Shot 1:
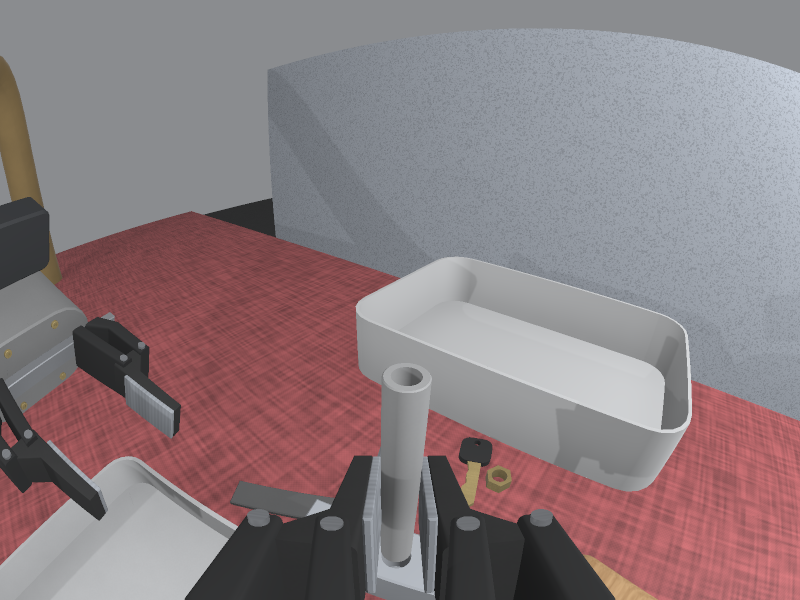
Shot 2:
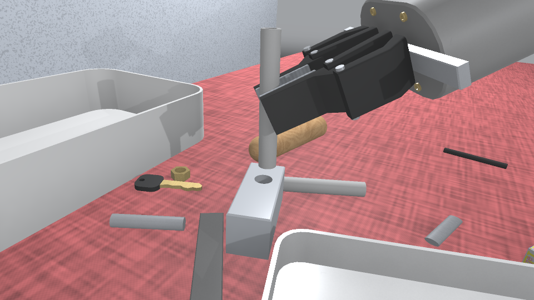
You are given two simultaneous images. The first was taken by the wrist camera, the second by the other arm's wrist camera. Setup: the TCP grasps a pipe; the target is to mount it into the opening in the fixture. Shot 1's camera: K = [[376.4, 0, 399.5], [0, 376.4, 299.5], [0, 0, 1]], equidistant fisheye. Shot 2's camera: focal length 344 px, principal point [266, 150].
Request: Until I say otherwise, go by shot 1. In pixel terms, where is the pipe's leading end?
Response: [396, 549]

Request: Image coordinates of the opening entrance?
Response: [396, 555]

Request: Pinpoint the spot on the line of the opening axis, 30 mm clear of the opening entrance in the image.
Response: [397, 520]

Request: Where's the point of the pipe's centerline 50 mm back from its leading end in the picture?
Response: [401, 468]

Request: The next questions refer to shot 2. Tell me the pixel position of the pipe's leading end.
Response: [267, 165]

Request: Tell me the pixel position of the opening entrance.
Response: [263, 179]

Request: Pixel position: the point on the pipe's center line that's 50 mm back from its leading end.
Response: [269, 87]

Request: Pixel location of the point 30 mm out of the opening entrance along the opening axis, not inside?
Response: [266, 136]

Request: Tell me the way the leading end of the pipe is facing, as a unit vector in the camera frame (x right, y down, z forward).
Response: [-0.02, 0.91, 0.40]

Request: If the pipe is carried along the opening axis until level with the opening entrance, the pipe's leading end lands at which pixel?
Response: [266, 179]

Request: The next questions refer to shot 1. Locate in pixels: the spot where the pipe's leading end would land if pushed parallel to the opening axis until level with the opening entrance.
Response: [395, 559]

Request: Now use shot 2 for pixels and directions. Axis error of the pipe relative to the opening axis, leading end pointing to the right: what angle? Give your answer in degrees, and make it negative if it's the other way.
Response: 1.9

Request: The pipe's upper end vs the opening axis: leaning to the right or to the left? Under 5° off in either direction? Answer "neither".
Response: neither

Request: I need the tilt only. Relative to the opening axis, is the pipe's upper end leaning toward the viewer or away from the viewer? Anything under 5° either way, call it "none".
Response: none

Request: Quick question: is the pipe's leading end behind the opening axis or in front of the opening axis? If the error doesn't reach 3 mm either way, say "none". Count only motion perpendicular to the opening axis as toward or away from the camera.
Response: none

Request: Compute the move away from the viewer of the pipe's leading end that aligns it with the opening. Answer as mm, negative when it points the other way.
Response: -0.2

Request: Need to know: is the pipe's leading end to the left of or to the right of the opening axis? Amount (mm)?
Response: Right, 1.9 mm

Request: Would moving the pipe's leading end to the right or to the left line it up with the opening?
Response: Left
